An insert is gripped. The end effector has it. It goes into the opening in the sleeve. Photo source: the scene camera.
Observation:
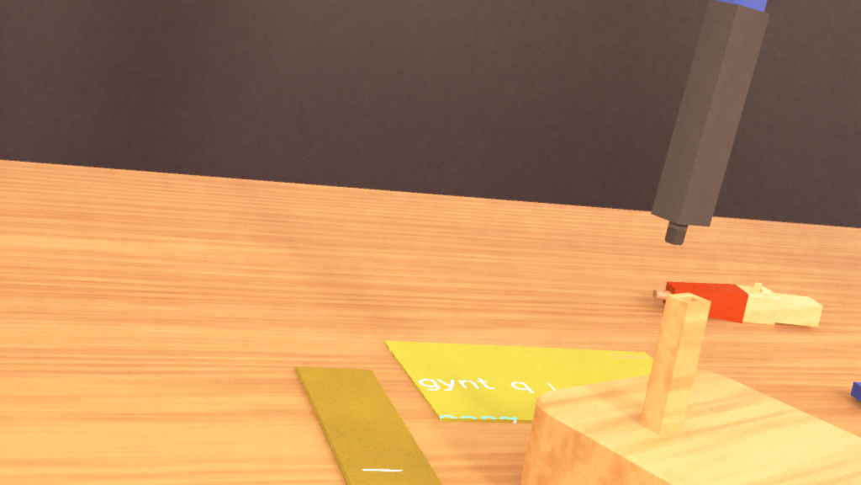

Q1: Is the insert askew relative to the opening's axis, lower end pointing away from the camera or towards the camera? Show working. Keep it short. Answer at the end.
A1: If it were straight, the insert would be seen about 78° from end-on
It's seen about 81° from end-on
Its top leans 81 - 78 = 3° away from the camera, so its lower end points towards the camera
Answer: Towards
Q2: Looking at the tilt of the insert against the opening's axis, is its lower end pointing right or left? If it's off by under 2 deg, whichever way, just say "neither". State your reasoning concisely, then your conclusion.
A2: Lower end at (673, 243)
30 mm back along its center line: (714, 98)
If it were straight, that would be at (705, 96)
The difference has a component of 9.0 px right
At about 5.2 px/mm, that's 9.0 / 5.2 = 1.7 mm
Its top leans asin(1.7 / 30) = 3° that way, so its lower end points left
Answer: Left
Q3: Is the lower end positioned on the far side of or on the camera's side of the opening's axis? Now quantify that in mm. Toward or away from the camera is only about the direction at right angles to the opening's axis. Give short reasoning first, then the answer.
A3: Lower end at (673, 243), opening at (689, 298)
Gap along the axis ≈ 8.9 mm
Pushed straight in, it lands at (664, 285)
Its miss has a component of 7.3 px away from the camera
Scale that way ≈ 1.19 px/mm
Offset = 7.3 / 1.19 = 6.1 mm
Answer: Far side, 6.1 mm
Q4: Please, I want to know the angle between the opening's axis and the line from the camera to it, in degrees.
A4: 76 deg
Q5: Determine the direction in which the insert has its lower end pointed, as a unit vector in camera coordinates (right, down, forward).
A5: [-0.22, 0.95, 0.20]
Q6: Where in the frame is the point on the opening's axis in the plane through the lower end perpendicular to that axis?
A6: (698, 255)
